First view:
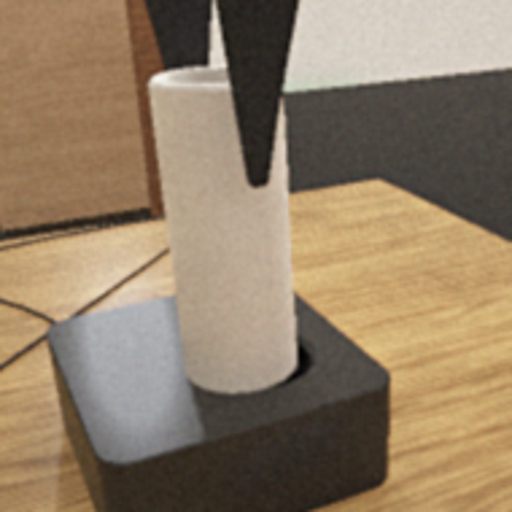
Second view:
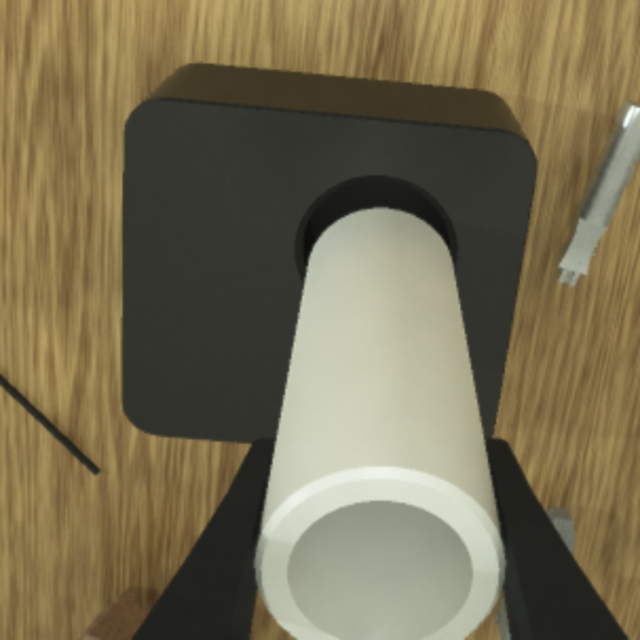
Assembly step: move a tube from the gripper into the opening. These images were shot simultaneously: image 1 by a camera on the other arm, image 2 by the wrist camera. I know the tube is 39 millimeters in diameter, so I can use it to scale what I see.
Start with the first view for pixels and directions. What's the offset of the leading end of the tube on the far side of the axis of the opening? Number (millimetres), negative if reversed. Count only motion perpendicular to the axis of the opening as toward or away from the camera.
-4
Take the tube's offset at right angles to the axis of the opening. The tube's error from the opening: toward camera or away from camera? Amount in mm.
Toward camera, 4 mm.
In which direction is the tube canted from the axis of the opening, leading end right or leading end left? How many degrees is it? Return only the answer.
right, 0.8°
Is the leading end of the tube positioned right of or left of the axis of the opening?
left
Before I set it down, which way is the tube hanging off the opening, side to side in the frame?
Left
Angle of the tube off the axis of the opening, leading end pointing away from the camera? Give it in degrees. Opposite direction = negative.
0.4
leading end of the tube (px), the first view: [241, 362]
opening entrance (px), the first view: [256, 357]
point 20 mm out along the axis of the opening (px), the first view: [253, 306]
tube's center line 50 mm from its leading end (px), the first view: [229, 228]
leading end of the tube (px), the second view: [380, 275]
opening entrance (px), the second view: [376, 252]
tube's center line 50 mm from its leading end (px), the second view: [380, 389]
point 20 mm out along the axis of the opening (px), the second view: [375, 287]
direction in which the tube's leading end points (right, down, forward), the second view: [0.00, -0.31, 0.95]
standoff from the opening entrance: 0 mm
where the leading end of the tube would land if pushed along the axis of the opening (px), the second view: [380, 274]
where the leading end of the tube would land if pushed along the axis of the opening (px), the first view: [241, 363]
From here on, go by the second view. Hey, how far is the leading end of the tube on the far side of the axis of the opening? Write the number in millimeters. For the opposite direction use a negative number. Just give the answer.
7
